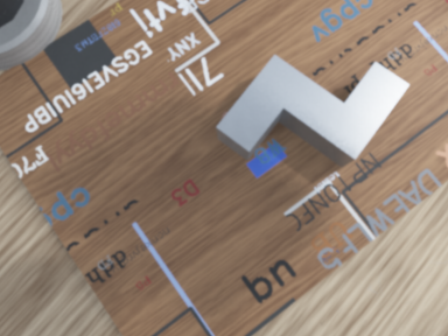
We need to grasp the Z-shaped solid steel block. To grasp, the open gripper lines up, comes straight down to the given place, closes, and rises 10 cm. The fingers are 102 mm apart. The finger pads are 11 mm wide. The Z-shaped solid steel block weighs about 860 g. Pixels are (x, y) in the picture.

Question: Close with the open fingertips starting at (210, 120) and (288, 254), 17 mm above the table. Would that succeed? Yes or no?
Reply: No
